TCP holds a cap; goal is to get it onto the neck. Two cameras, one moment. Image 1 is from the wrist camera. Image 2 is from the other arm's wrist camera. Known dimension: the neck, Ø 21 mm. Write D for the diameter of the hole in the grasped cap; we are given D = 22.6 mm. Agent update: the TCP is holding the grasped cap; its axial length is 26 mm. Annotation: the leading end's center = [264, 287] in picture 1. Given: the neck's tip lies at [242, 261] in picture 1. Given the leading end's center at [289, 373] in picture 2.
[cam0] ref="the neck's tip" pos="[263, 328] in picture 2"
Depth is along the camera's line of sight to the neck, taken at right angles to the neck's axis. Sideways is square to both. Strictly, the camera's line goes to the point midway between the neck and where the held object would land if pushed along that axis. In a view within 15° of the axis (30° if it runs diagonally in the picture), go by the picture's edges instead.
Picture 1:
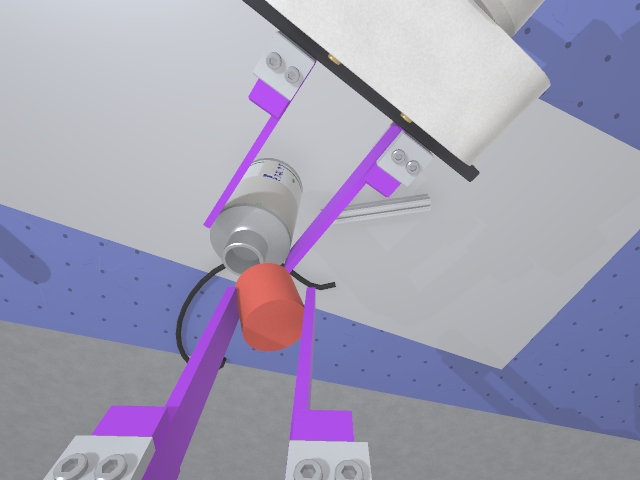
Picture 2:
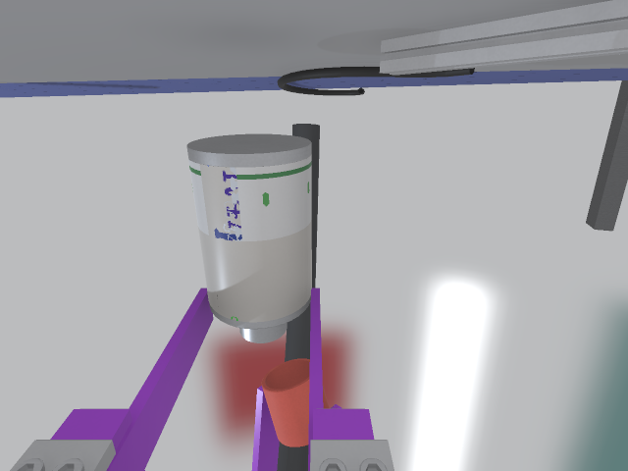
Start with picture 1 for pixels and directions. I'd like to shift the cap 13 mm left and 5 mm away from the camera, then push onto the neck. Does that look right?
Not yet. Swing the cap's tail end 19° left and 12° away from the camera, pivoting on its leading end. Then make that move, and guide it straight on.
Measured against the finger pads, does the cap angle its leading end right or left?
Left
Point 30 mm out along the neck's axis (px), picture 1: [225, 304]
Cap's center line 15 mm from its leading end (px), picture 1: [270, 308]
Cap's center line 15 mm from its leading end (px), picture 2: [298, 403]
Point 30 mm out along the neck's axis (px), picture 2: [267, 378]
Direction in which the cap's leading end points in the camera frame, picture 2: [-0.25, -0.96, -0.13]
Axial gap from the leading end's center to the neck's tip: 19 mm
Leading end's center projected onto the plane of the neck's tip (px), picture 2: [288, 340]
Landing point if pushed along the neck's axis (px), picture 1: [271, 261]
